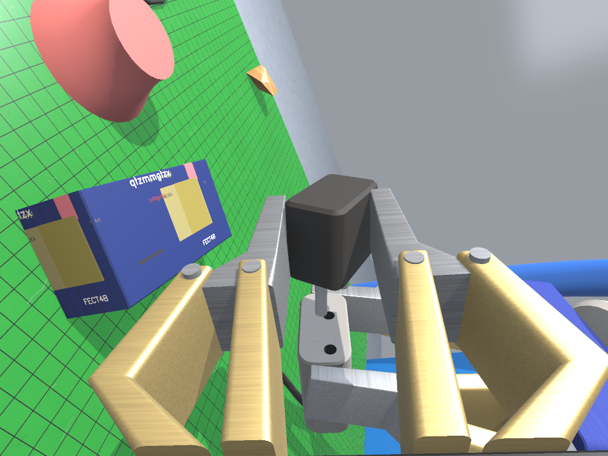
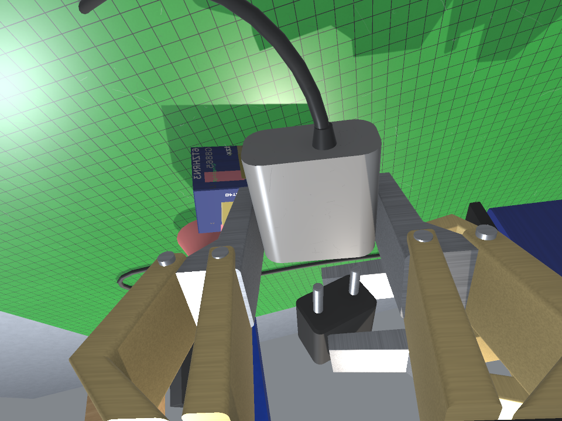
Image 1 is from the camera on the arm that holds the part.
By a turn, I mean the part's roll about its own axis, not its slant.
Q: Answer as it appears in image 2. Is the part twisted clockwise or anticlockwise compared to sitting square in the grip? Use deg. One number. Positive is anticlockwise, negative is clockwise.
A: +28
